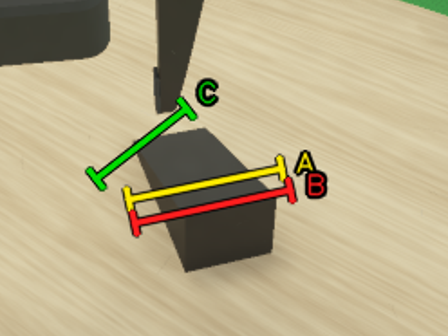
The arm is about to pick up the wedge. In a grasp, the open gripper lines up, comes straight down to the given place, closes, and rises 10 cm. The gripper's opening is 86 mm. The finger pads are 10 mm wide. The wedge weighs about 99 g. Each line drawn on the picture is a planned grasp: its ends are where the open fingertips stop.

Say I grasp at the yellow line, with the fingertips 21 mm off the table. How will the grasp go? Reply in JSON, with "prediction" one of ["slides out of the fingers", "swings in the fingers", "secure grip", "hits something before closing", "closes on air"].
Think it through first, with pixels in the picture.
Open fingertips: (128, 199) and (281, 168)
Way in: clear.
The fingers overlap it by 6 mm from their tips.
Width at the pads: 46 mm
Once gripped, the pads press on it head-on.
Weight: about 99 g
Center of mass: (205, 194), 1 mm horizontally from the middle of where it's gripped
The pads can hold that.
Answer: {"prediction": "secure grip"}
